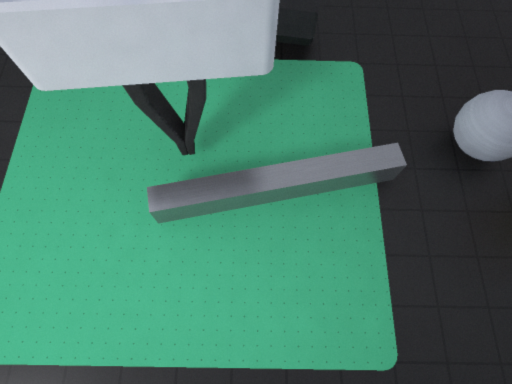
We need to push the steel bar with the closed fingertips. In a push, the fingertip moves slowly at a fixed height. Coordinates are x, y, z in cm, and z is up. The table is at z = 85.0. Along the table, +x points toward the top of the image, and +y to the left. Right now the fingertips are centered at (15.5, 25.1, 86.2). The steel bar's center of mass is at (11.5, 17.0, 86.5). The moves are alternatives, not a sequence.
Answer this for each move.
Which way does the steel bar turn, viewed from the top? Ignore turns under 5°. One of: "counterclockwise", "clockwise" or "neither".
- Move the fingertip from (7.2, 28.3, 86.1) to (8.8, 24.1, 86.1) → neither
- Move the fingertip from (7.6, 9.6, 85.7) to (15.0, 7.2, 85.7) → counterclockwise
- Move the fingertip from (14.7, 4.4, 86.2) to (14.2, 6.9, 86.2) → neither
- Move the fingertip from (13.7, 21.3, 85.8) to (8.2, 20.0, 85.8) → counterclockwise
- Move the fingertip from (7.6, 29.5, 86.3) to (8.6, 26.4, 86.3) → neither
